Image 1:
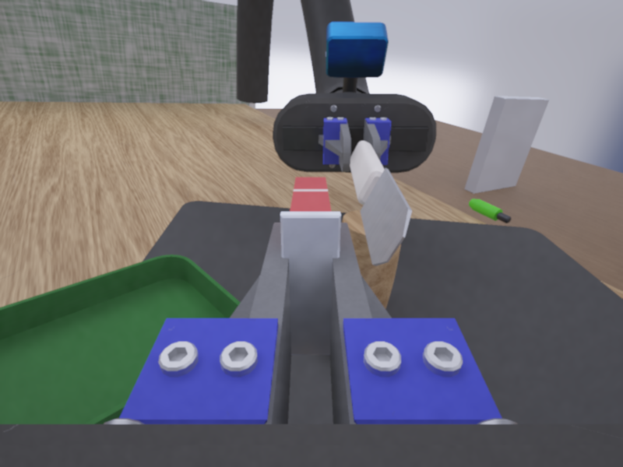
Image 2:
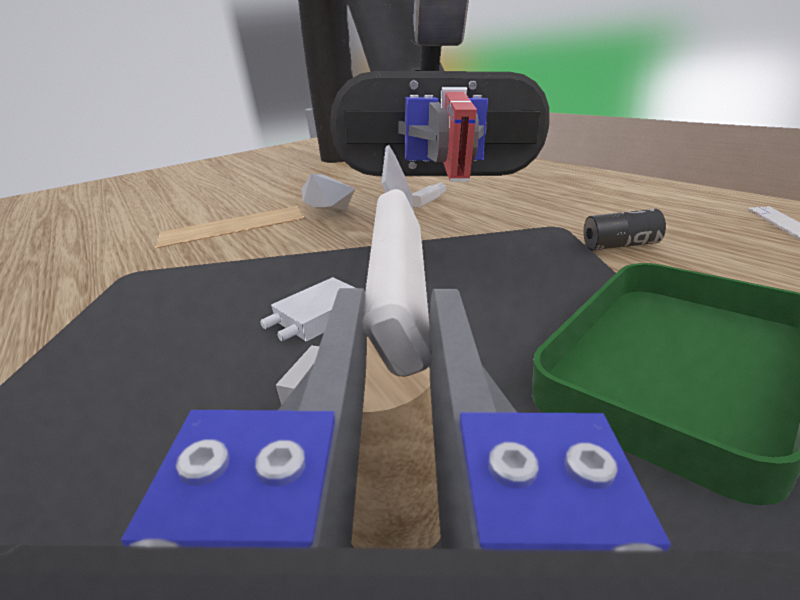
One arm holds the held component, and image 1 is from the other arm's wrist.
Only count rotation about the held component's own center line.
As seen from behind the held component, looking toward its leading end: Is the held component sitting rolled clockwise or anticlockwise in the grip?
Anticlockwise

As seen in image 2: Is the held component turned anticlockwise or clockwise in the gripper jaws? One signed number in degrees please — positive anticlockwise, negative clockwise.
25

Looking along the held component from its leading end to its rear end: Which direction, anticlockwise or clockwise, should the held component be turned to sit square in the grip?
Anticlockwise

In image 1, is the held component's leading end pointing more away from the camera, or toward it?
Toward

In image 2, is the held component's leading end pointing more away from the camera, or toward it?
Away

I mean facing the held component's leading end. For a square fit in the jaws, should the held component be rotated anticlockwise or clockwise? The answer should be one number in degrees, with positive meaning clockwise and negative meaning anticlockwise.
-25
